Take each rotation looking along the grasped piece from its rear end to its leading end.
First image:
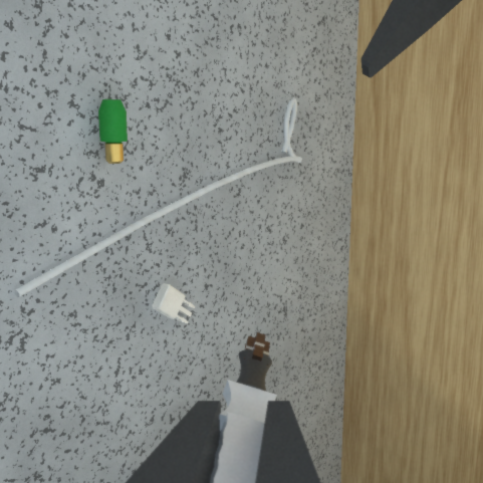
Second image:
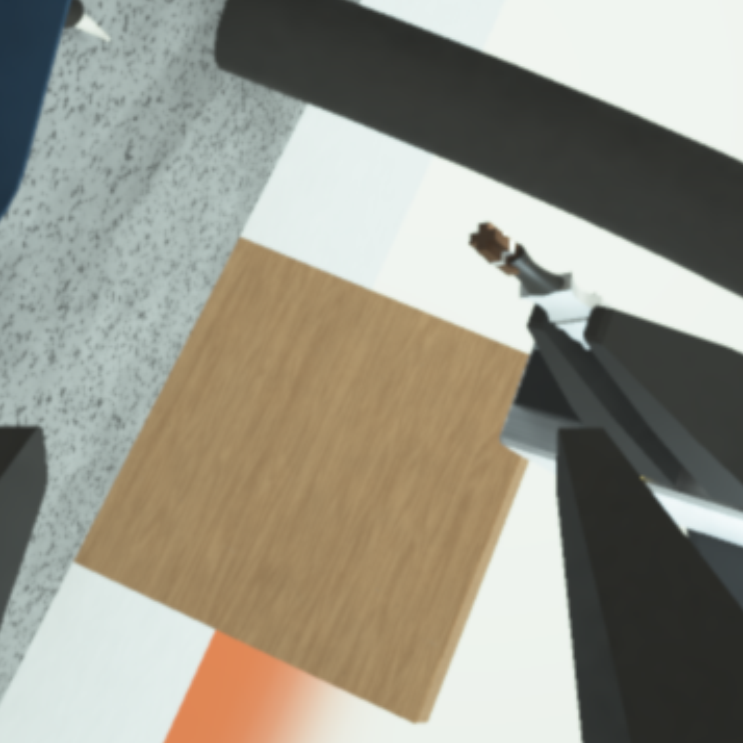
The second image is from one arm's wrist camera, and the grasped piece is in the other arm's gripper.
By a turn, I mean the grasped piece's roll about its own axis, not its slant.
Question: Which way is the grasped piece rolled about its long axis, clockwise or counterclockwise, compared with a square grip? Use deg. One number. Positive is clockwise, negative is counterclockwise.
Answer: 19
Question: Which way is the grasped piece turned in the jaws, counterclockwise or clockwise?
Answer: clockwise
